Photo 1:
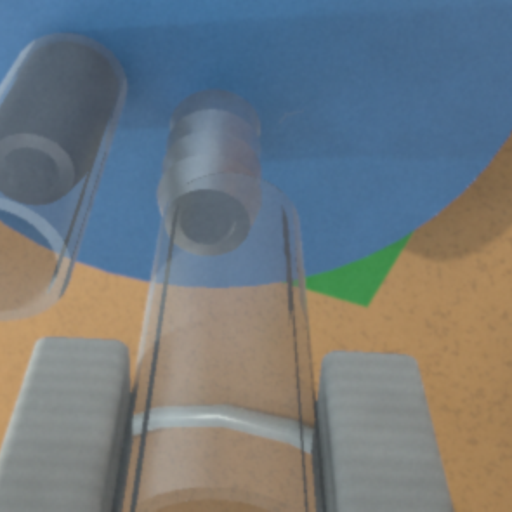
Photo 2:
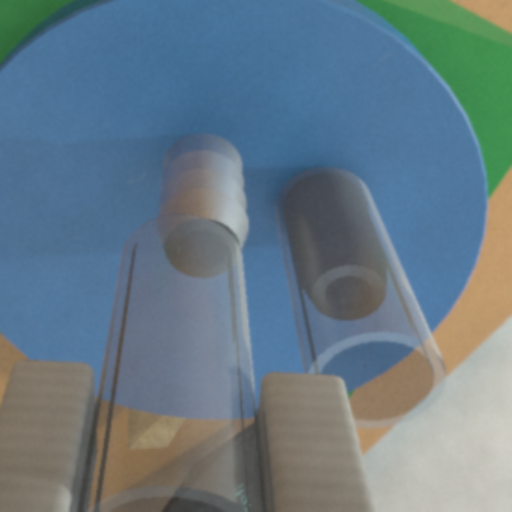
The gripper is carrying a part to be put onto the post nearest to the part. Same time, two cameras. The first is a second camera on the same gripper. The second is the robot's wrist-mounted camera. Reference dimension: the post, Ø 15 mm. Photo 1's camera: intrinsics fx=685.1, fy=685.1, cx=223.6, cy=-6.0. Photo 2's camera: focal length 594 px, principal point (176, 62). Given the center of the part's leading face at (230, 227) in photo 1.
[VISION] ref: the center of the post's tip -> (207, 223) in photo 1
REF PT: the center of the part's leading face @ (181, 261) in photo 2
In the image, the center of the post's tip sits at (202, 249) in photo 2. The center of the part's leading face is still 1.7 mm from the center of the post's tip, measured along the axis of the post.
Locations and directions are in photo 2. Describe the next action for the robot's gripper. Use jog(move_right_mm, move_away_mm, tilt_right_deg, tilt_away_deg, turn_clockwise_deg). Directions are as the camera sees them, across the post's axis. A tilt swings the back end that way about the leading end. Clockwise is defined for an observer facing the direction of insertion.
jog(3.2, -1.0, 0, 0, 0)
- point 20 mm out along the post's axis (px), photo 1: (196, 353)
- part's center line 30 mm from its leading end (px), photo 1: (221, 458)
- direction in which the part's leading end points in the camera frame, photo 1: [0.04, -0.40, 0.91]
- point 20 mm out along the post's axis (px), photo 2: (203, 360)
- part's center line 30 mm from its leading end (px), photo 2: (174, 461)
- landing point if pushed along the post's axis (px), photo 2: (182, 253)
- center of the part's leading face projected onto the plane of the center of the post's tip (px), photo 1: (230, 218)
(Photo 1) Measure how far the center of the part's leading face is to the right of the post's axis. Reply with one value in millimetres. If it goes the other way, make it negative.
3.1
